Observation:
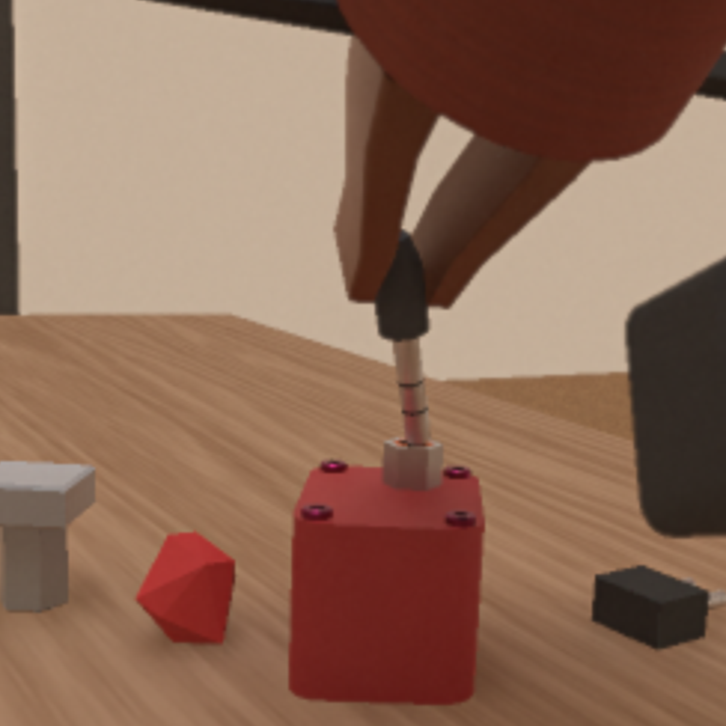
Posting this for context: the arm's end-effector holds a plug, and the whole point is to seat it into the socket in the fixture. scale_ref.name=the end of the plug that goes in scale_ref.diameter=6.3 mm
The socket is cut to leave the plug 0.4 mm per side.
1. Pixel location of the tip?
[418, 441]
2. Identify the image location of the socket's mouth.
[413, 443]
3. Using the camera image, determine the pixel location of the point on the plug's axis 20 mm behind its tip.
[409, 368]
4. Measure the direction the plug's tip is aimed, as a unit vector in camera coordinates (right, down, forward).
[0.07, 0.86, 0.51]
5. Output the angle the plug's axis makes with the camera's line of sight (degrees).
60.0
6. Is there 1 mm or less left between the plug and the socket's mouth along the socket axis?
Yes
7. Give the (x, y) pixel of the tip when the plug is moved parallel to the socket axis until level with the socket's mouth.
[418, 445]
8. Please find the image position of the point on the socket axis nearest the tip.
[413, 439]
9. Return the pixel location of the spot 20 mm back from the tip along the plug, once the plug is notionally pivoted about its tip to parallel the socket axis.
[422, 360]
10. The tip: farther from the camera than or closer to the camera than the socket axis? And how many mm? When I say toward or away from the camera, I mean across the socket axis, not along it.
Can't tell exactly from this view: probably between 15.0 mm closer and 0.0 mm. I'd look again from closer, or from another side.
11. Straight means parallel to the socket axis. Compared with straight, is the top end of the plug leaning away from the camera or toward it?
Toward
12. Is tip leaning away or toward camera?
away
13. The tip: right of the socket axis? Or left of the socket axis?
Right
